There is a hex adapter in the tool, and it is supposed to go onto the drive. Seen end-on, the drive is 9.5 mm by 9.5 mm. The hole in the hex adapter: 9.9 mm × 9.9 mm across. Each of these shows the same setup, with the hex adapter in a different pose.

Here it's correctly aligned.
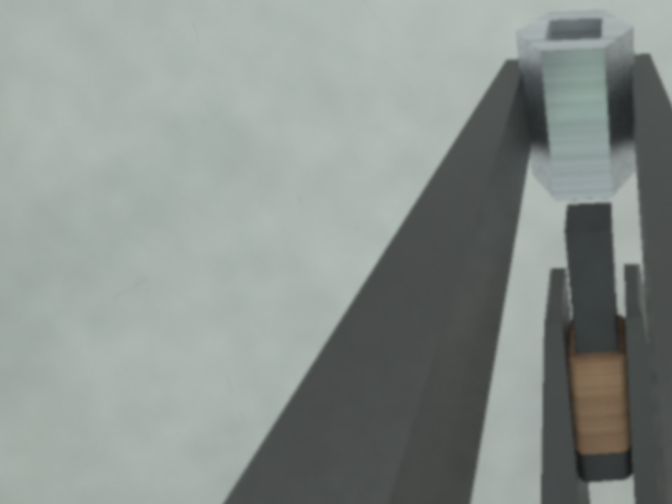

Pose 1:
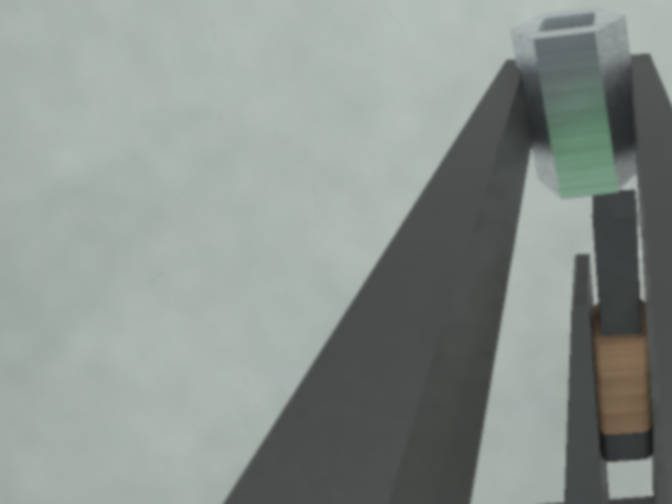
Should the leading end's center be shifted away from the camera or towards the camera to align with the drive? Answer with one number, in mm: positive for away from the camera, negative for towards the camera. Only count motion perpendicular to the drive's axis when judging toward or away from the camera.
6.9
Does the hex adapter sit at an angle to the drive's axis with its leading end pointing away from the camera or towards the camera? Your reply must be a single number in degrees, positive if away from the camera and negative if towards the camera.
-7.4
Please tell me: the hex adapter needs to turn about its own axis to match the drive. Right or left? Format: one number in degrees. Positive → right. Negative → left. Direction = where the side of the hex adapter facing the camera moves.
0.0
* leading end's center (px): (591, 173)

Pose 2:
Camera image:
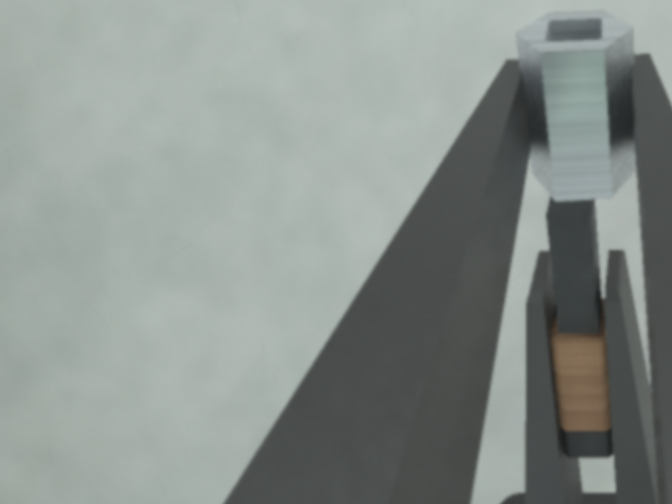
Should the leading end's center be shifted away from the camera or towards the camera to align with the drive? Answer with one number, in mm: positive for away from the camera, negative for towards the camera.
5.7
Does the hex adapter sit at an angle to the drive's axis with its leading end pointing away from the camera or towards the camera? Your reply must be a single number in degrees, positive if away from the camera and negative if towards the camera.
0.0
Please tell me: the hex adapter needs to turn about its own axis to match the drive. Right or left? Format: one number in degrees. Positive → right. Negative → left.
-4.1
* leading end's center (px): (585, 172)

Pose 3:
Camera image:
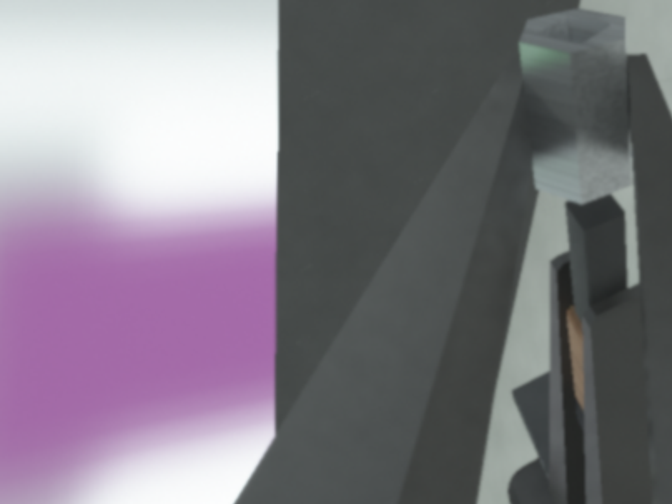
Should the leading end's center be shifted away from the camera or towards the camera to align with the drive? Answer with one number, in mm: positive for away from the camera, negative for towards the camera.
-1.5
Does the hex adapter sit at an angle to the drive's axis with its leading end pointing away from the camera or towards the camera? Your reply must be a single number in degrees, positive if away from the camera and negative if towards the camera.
-5.8
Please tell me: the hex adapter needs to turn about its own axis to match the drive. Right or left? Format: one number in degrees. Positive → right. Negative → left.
-30.9
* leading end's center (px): (585, 172)

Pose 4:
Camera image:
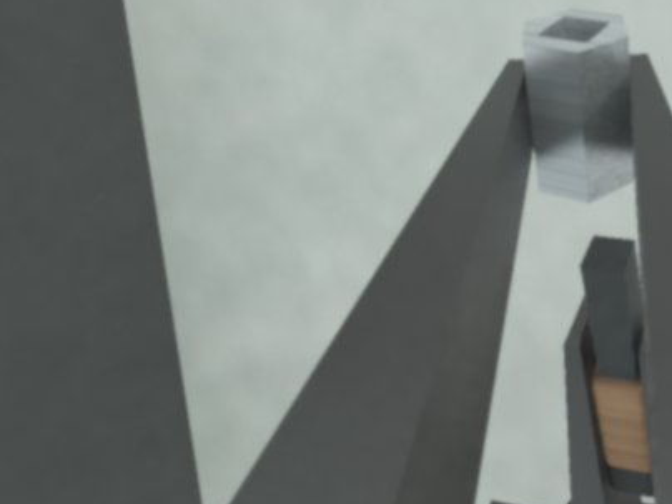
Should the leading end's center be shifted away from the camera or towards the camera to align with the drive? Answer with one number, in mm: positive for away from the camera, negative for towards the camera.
-3.3
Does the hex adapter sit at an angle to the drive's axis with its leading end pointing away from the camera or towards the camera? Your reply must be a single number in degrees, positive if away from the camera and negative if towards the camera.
-2.3
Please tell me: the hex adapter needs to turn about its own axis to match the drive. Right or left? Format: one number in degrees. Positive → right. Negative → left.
7.9
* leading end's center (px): (585, 172)

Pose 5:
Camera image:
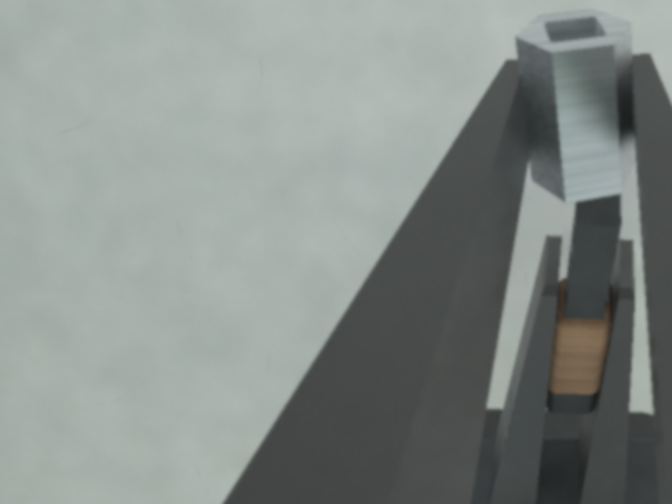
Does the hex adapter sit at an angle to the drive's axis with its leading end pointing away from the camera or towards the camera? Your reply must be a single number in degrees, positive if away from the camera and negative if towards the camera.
-11.5
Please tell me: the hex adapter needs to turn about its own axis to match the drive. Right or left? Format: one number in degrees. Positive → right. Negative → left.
-12.3
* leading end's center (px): (584, 172)

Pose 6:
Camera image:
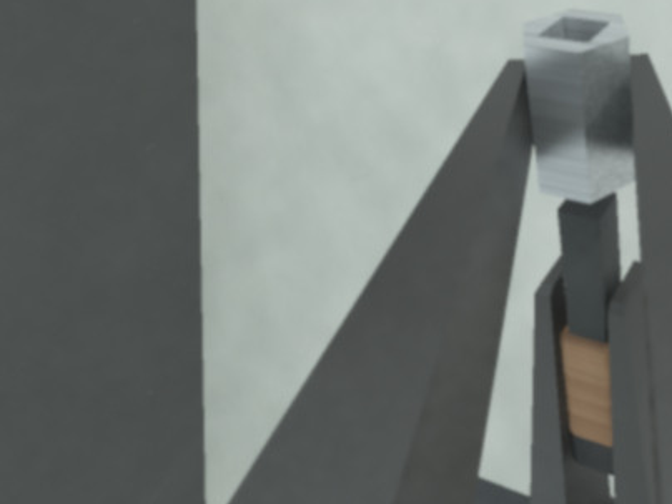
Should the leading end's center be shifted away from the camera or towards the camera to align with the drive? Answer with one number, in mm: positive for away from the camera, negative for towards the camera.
0.0
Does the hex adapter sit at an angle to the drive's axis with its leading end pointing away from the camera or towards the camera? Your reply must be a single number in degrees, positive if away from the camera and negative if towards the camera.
0.1
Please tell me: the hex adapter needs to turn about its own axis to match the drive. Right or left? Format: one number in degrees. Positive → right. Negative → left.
0.0
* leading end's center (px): (585, 172)
